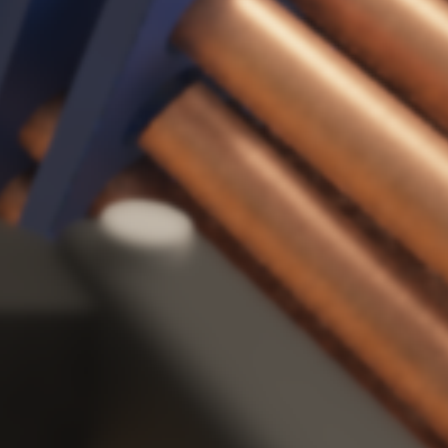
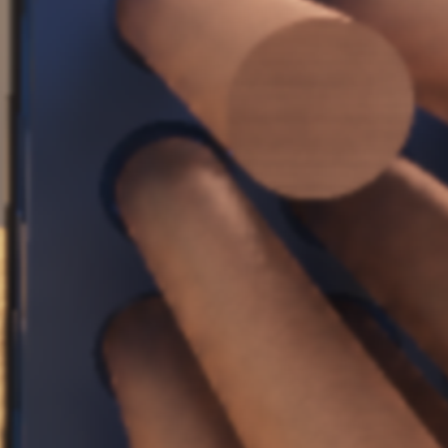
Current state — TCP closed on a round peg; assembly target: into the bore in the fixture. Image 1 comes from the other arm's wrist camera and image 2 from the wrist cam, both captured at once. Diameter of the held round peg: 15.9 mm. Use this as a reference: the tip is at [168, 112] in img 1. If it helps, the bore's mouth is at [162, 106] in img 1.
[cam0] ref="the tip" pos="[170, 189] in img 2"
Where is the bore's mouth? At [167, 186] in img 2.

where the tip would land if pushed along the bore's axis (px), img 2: [168, 186]
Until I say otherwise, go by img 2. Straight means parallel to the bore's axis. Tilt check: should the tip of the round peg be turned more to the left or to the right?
right
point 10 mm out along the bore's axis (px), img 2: [178, 203]
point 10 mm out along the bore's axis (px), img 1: [202, 143]
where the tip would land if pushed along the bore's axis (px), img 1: [162, 106]
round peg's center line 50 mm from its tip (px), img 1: [387, 319]
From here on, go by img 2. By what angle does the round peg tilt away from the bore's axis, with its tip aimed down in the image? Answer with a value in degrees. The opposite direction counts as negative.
-9
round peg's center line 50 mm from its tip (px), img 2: [283, 364]
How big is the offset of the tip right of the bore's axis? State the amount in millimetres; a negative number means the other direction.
0.1
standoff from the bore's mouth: 1.6 mm
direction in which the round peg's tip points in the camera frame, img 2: [-0.06, -0.39, 0.92]
